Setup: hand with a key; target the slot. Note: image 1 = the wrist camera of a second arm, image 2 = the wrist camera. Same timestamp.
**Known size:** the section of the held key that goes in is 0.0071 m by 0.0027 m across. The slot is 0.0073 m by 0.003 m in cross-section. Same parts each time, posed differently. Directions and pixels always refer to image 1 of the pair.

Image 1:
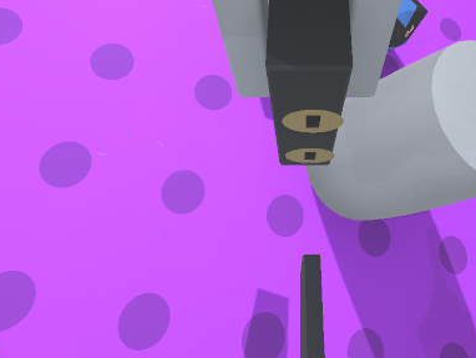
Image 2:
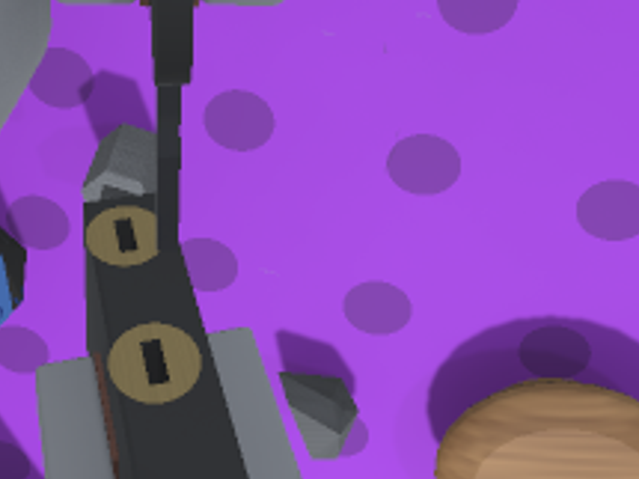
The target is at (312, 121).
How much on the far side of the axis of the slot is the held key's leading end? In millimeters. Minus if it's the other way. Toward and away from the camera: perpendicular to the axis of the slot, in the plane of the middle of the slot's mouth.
-4.1
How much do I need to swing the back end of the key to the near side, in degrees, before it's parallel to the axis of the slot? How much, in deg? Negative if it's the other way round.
-1
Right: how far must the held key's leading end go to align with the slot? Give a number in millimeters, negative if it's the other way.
0.4
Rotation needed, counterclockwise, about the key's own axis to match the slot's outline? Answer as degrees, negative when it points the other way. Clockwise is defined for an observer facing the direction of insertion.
9
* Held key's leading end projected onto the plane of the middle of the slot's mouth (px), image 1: (310, 114)

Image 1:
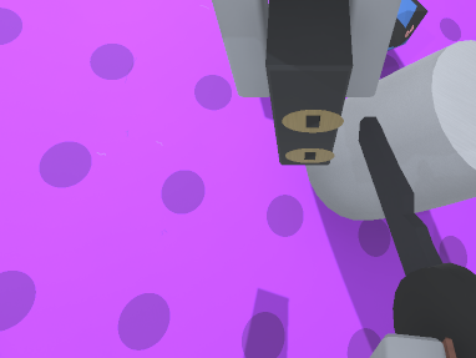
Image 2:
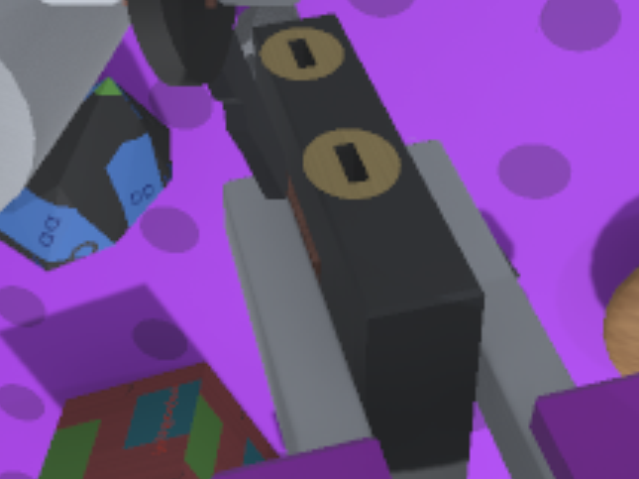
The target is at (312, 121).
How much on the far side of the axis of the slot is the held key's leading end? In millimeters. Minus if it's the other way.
-2.1
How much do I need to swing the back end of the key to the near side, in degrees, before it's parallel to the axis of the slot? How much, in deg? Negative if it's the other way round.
-3
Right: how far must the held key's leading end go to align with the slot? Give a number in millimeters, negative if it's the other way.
-11.4
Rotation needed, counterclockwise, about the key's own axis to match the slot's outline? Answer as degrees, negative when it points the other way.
25
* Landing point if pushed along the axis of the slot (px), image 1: (367, 116)

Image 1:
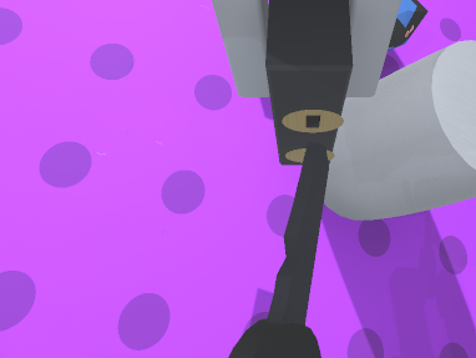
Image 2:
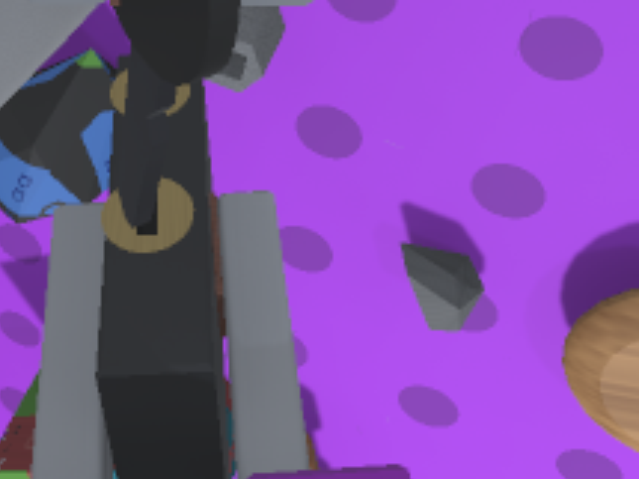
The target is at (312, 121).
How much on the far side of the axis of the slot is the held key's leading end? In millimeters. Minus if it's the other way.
-6.9
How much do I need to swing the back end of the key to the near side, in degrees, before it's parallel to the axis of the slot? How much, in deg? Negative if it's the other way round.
0
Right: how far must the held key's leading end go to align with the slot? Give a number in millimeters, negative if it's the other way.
-0.7
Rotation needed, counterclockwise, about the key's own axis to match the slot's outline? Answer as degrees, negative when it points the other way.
-31
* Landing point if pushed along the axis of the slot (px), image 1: (316, 108)

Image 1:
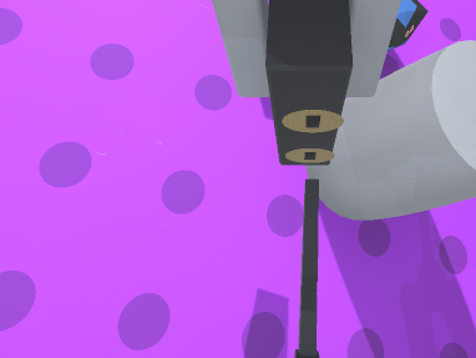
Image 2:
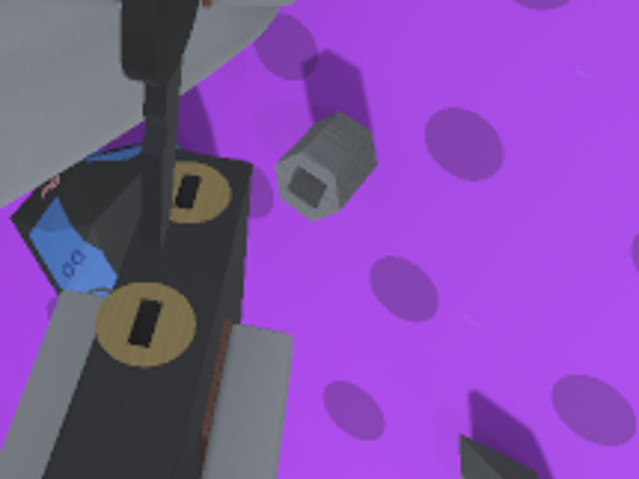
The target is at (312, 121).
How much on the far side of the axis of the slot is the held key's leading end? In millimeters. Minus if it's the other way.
2.6
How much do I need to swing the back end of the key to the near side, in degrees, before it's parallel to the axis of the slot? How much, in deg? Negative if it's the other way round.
0
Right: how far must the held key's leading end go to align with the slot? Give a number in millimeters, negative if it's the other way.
0.3
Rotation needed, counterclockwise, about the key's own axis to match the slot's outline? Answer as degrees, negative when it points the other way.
2
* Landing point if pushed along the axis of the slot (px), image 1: (311, 126)

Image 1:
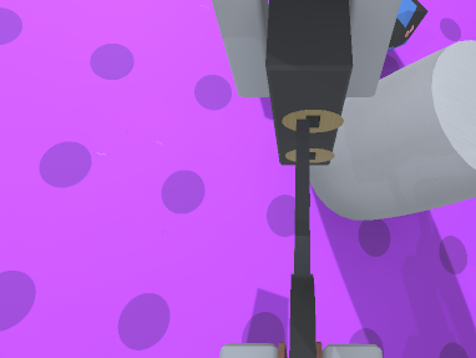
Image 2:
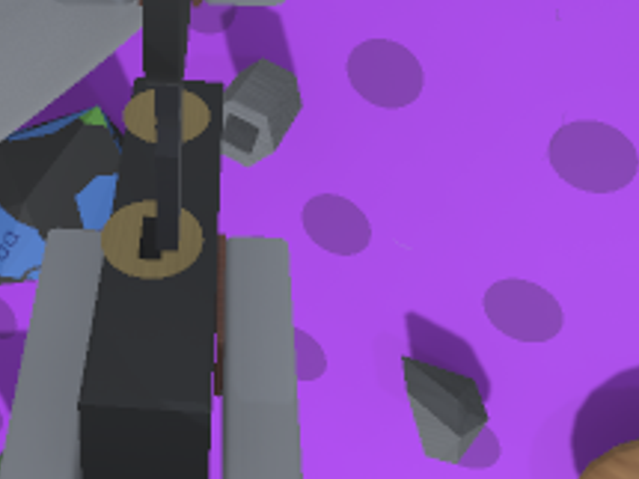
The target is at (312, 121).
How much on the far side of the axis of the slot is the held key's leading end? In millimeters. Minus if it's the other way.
-1.4
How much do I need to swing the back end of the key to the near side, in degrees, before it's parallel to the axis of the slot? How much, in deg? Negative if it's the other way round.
0
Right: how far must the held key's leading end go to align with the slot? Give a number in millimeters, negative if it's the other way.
2.1
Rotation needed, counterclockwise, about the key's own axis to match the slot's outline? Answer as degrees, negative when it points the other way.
1
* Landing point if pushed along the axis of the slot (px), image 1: (302, 119)
